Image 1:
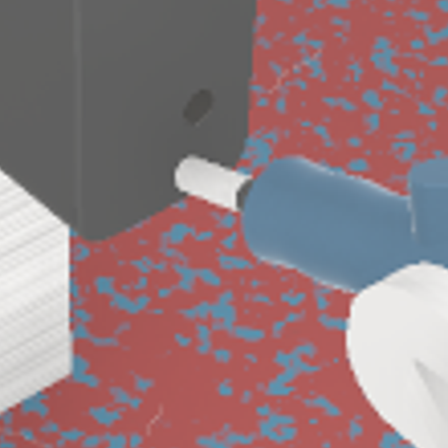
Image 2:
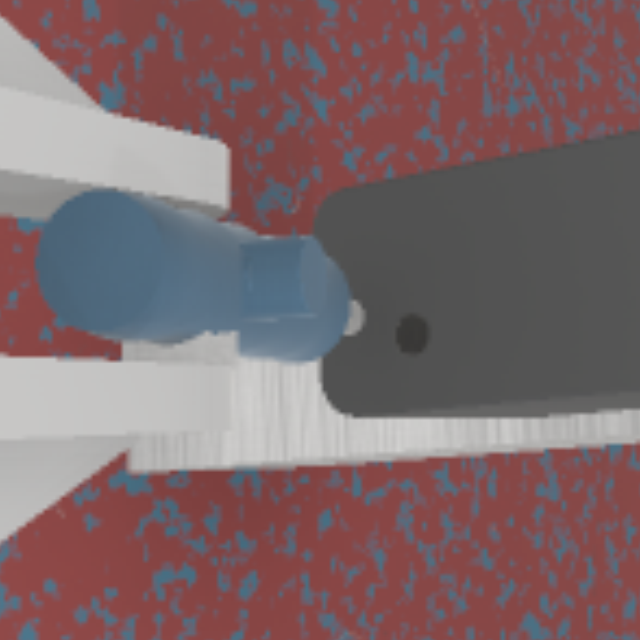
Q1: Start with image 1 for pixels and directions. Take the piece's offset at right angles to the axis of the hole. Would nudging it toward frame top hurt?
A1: No

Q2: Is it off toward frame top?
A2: No

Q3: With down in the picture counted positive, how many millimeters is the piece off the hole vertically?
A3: 6.0 mm

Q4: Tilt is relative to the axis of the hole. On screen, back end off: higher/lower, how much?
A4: Higher, 12°

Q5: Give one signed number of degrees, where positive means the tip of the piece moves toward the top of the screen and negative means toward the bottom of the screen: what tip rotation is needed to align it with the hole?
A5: 12

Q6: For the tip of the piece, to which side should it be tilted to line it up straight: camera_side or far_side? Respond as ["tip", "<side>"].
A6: ["tip", "camera_side"]

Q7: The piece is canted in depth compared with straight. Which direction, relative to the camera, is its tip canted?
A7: Away from the camera

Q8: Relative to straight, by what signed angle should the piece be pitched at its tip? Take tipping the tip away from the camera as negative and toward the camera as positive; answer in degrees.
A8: +13°

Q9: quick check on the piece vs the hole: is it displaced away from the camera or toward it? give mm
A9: away from the camera, 3.5 mm

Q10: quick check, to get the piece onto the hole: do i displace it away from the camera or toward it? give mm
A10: toward the camera, 3.5 mm
